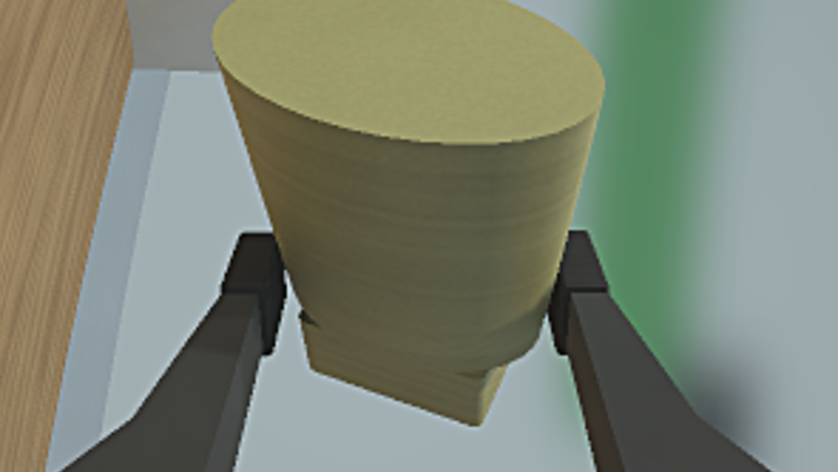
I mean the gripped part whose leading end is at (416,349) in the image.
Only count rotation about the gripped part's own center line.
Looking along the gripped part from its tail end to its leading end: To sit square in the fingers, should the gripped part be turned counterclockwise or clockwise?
counterclockwise
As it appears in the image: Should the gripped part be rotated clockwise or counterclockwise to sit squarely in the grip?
counterclockwise
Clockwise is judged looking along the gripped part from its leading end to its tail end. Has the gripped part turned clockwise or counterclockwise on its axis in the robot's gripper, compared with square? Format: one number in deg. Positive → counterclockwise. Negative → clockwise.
23
